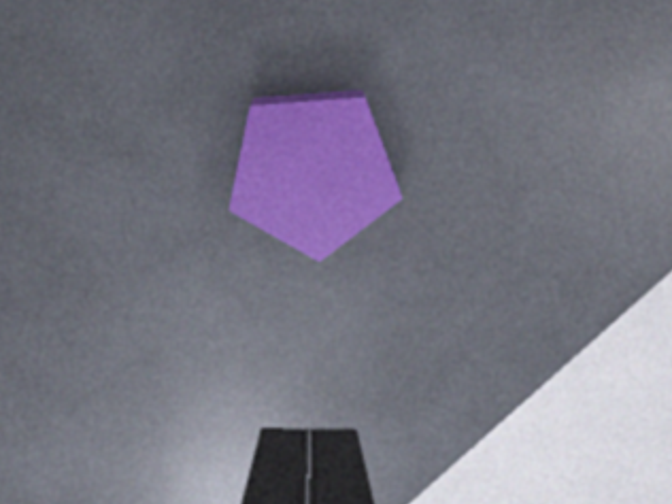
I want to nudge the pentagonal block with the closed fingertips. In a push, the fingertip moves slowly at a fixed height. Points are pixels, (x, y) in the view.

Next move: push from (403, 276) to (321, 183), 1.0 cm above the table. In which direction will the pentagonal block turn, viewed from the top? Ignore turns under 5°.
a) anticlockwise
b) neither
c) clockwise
b
